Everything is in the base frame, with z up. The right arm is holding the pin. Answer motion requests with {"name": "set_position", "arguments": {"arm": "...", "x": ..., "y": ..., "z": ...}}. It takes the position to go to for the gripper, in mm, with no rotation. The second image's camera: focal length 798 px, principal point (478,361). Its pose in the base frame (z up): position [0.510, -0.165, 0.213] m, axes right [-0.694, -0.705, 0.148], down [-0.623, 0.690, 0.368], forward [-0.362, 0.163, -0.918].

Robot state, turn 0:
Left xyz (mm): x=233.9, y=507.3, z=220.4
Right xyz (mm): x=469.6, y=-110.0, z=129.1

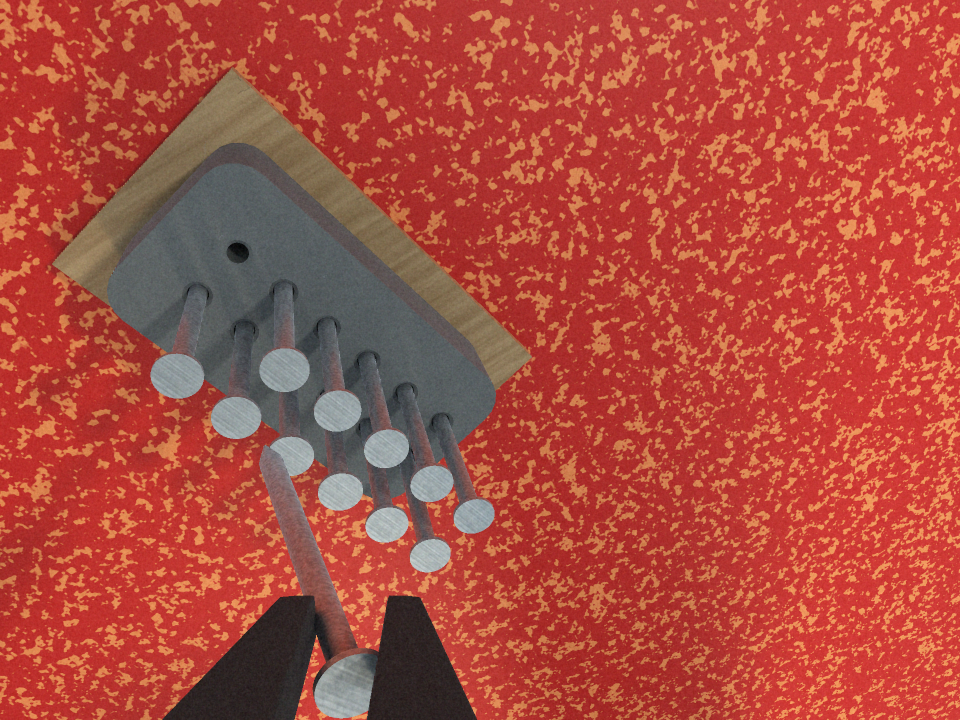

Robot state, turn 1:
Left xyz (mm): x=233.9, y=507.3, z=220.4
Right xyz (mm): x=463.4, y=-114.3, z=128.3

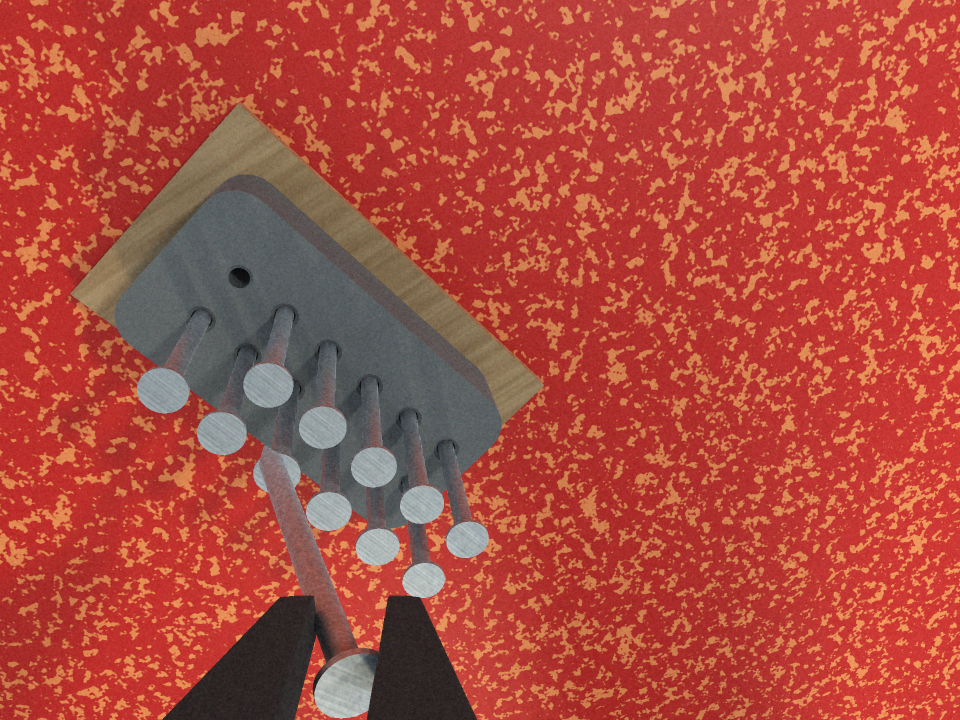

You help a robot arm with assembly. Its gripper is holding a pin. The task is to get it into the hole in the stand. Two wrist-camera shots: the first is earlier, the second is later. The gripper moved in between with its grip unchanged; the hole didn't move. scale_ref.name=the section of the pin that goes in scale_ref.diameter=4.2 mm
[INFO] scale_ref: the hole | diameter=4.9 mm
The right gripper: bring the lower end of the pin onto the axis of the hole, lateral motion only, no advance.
{"name": "set_position", "arguments": {"arm": "right", "x": 482.5, "y": -120.5, "z": 128.3}}
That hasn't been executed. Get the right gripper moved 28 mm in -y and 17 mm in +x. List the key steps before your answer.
Now at x=463.4, y=-114.3, z=128.3
Move by x=17.0, y=-28.0, z=0.0
x: 463.4 + 17.0 = 480.4
y: -114.3 - 28.0 = -142.3
z: 128.3 + 0.0 = 128.3
Answer: {"name": "set_position", "arguments": {"arm": "right", "x": 480.4, "y": -142.3, "z": 128.3}}
